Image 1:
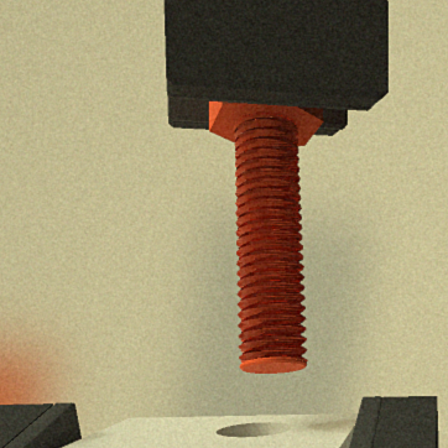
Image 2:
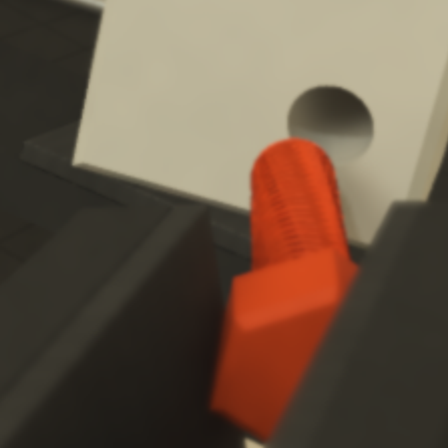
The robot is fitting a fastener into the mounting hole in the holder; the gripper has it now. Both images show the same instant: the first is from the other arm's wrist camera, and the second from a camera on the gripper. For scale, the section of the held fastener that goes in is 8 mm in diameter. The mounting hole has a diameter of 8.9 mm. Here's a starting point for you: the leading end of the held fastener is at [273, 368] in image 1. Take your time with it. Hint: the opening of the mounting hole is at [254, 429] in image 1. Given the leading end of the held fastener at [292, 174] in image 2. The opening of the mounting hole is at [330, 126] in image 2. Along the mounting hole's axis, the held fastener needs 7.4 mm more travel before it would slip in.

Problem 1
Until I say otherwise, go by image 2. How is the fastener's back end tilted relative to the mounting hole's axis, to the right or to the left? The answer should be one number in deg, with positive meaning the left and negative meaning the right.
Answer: -16

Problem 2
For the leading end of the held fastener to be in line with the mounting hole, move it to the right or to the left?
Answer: right

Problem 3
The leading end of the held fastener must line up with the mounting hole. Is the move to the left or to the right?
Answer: right

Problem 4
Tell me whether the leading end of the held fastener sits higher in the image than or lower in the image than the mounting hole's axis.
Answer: lower

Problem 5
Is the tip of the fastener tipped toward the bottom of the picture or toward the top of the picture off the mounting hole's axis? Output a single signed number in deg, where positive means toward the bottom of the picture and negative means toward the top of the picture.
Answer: -2
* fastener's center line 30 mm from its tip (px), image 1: [266, 131]
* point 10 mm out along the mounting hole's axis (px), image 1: [251, 345]
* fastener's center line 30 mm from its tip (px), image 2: [308, 327]
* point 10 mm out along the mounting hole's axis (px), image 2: [306, 162]
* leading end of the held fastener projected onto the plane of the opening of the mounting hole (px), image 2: [311, 147]
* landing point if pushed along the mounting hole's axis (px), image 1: [275, 431]
